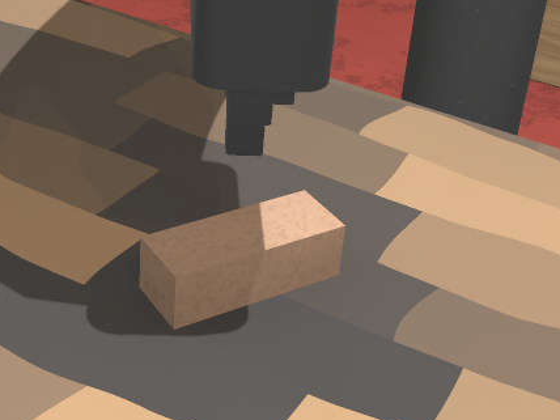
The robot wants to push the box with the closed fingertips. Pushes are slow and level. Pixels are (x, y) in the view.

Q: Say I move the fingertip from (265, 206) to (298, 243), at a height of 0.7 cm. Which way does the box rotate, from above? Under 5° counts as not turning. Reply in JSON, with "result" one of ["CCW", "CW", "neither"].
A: {"result": "CW"}
